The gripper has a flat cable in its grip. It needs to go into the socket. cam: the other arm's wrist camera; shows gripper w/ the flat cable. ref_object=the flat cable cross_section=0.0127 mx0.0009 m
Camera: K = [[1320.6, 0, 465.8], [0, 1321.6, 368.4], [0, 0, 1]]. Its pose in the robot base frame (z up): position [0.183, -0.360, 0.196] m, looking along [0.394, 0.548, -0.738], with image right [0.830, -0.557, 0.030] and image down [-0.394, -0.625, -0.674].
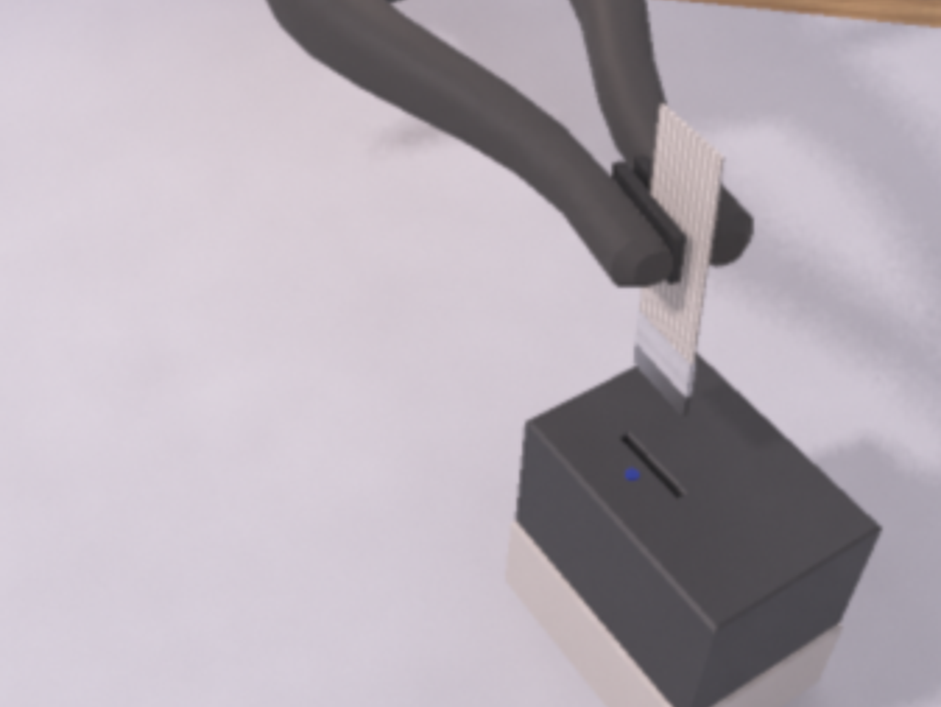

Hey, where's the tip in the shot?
(660,387)
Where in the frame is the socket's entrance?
(652,464)
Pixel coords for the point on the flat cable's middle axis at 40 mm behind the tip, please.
(688,152)
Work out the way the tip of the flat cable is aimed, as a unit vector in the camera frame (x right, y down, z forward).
[0.01, 0.72, 0.69]
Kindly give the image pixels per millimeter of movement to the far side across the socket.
5.3
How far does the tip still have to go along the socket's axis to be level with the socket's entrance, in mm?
12.0 mm
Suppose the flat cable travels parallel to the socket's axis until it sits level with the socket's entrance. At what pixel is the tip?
(648,441)
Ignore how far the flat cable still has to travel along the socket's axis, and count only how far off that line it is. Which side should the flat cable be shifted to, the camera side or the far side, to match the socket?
The camera side, 4.2 mm.
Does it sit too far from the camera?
Yes.
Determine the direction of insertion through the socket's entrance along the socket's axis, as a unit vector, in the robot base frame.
[0.00, 0.00, -1.00]
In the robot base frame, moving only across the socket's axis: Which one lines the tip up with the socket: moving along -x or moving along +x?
-x
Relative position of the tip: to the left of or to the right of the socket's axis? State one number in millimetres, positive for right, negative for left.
-1.2
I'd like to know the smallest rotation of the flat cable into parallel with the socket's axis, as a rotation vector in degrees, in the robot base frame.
[5, 0, 0]
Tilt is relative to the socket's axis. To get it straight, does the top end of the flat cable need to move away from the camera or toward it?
Toward
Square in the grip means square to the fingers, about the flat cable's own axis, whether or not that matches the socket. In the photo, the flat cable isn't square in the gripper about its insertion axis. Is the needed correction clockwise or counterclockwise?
Clockwise
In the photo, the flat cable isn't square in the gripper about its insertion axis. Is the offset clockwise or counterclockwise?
Counterclockwise
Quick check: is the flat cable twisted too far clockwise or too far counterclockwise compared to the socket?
clockwise
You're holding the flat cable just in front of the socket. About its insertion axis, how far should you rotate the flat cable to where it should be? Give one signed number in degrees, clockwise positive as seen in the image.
-6°
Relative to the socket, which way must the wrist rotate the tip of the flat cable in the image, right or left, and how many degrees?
Left, 3 degrees
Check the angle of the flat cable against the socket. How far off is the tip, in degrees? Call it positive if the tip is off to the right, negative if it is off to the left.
+3°
